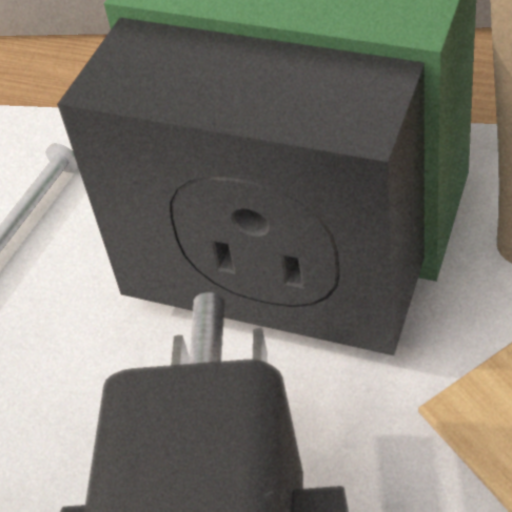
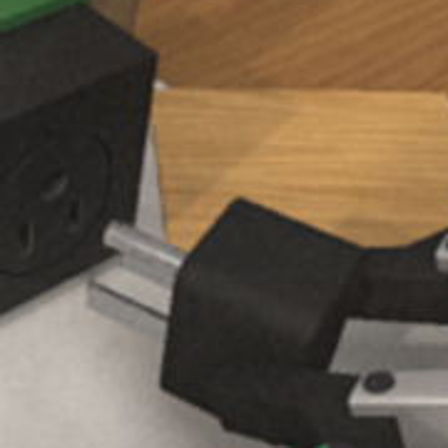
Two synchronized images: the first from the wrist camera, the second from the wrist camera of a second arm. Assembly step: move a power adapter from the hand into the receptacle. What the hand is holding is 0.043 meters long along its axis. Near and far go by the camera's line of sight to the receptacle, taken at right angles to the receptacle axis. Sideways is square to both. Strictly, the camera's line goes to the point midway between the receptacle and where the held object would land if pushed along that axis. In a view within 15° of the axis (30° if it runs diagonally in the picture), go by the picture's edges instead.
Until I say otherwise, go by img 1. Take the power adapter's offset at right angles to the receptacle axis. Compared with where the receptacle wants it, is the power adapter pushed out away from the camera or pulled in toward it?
Pulled in
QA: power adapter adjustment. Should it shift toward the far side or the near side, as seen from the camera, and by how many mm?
Far side, 0.7 mm
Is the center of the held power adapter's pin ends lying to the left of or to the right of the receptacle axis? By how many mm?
left, 0.4 mm
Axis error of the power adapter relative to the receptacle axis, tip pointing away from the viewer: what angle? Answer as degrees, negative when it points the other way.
8
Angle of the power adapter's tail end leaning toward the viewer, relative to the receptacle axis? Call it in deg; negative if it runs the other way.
8
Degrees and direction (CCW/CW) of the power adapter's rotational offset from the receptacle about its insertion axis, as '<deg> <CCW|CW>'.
2 CCW
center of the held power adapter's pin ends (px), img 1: (215, 322)
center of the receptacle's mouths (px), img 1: (254, 245)
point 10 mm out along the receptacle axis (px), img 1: (232, 291)
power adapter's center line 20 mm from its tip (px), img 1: (208, 436)
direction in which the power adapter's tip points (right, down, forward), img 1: [-0.03, -0.68, 0.73]
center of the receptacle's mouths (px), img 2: (51, 207)
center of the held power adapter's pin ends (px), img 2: (107, 254)
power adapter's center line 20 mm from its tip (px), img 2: (202, 297)
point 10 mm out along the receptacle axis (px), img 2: (83, 236)
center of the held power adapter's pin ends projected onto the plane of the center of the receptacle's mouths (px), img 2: (51, 205)
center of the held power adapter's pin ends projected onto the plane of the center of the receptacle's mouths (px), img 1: (253, 242)
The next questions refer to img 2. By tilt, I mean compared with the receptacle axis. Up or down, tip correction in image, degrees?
Up 16°
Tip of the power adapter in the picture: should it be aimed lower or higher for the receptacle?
higher
